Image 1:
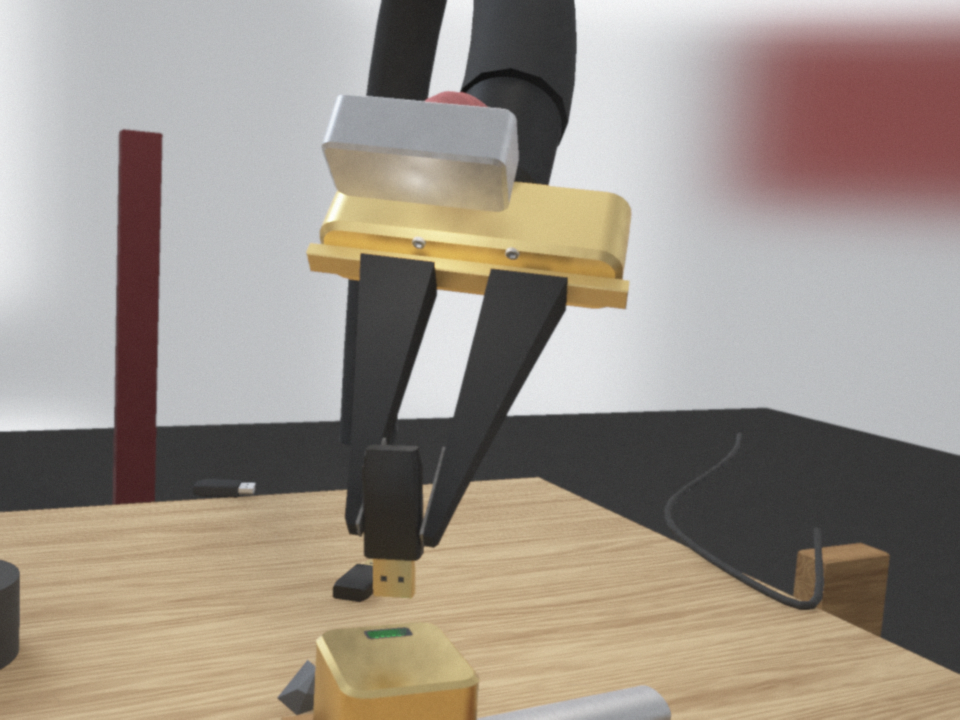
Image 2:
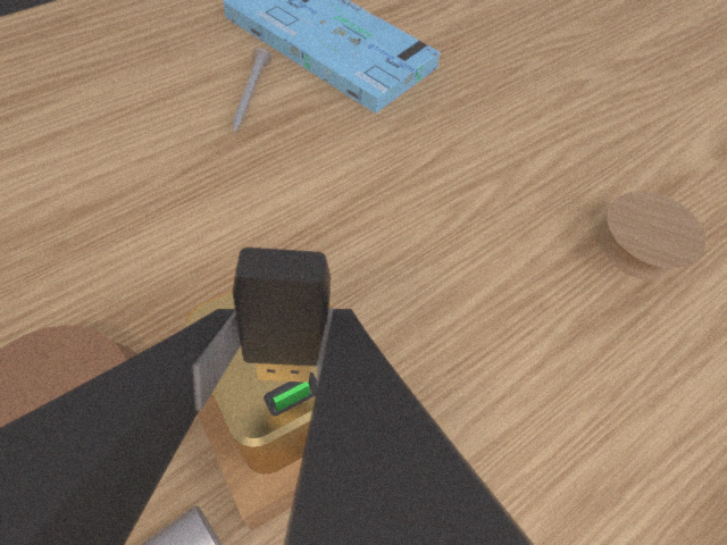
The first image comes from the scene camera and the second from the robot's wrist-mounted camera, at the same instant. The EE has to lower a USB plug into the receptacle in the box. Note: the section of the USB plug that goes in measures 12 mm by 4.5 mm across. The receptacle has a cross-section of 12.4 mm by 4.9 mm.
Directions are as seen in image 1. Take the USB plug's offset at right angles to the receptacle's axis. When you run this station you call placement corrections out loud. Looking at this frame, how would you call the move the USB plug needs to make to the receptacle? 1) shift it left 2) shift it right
1
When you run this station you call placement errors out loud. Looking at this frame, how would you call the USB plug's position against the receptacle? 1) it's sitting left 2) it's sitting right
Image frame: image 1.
2
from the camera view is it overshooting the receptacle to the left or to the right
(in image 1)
to the right
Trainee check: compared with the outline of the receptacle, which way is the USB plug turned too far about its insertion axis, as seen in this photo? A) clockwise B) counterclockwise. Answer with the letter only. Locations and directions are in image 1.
A
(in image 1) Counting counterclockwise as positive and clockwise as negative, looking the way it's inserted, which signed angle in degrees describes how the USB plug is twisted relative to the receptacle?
-30.3°
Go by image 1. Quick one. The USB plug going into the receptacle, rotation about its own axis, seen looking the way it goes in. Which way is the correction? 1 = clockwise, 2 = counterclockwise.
2
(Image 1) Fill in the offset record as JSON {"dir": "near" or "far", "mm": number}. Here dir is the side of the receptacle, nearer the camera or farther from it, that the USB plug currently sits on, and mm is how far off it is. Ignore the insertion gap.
{"dir": "near", "mm": 0.9}
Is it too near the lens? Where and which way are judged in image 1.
Yes
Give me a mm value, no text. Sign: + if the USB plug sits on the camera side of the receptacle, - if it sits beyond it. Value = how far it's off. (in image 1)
0.9
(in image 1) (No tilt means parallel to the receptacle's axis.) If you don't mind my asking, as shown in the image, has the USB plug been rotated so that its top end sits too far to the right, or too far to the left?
Its top end sits 3.7° too far to the left.
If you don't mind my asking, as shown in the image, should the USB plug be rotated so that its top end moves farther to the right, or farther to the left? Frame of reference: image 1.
Its top end should move 3.7° farther to the right.
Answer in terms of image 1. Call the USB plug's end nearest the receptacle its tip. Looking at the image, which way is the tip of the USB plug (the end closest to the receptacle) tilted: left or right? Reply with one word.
right
